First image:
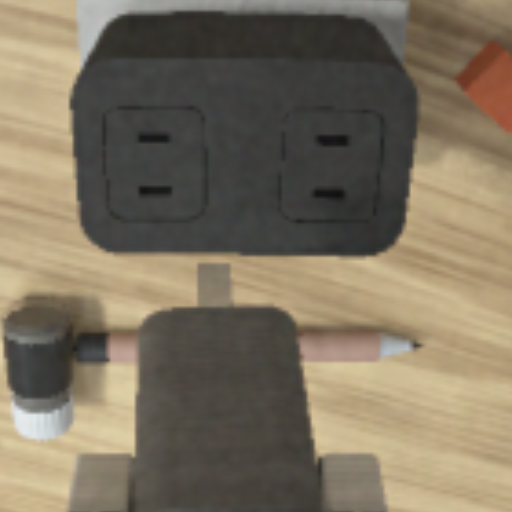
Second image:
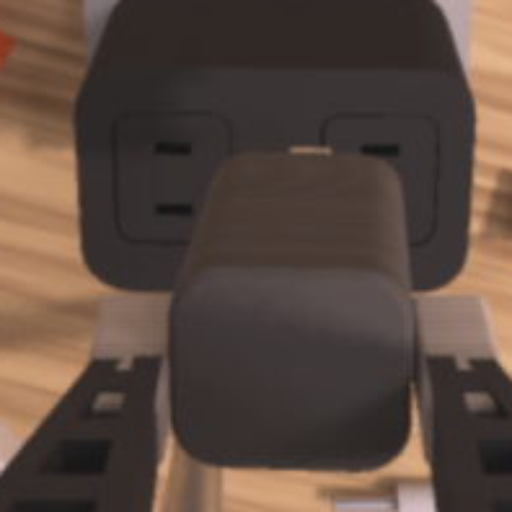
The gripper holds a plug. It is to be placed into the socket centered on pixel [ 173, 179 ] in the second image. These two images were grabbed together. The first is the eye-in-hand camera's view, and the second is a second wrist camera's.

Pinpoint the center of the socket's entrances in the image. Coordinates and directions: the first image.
(331,167)
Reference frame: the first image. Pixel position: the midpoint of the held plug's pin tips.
(213,290)
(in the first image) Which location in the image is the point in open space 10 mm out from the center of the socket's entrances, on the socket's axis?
(336,186)
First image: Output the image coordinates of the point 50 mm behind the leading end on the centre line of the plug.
(226,499)
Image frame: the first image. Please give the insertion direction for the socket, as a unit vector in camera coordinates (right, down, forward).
[0.01, -0.63, 0.78]
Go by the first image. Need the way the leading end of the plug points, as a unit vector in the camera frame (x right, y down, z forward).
[-0.04, -0.74, 0.67]
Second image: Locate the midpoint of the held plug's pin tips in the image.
(311,189)
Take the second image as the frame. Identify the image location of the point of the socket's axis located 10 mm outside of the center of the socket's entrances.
(167,206)
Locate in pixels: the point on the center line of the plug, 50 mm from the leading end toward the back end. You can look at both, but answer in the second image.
(294,331)
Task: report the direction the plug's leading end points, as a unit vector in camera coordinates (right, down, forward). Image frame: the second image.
[0.05, -0.17, 0.98]
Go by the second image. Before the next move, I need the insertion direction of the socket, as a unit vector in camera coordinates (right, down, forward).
[0.00, -0.32, 0.95]
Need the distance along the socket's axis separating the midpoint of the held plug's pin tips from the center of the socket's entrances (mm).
29.2 mm
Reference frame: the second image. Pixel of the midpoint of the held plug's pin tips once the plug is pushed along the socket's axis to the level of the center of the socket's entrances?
(309,112)
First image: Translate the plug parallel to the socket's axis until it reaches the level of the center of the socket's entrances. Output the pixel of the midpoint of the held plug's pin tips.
(215,222)
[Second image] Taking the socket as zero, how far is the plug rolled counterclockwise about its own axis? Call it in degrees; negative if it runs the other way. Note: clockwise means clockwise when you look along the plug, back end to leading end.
1
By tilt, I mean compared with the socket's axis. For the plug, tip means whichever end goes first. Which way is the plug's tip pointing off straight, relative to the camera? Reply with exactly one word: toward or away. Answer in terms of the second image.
away
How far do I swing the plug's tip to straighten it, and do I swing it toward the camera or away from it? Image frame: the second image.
8°, toward the camera
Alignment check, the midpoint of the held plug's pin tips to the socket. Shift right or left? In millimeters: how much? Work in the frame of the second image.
left, 23.9 mm
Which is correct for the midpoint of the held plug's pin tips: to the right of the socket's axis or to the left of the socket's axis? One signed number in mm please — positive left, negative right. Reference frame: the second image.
-23.9
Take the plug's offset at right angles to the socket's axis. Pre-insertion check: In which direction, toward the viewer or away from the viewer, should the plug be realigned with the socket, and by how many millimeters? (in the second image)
Away from the viewer, 16.1 mm
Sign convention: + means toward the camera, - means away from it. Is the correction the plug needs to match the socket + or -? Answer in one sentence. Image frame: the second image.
The correction is -.
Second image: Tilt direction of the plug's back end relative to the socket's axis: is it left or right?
left
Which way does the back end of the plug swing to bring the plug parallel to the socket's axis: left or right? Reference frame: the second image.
right
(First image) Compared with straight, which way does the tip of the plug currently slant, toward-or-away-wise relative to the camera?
Toward the camera
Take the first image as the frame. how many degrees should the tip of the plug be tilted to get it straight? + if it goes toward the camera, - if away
-9°
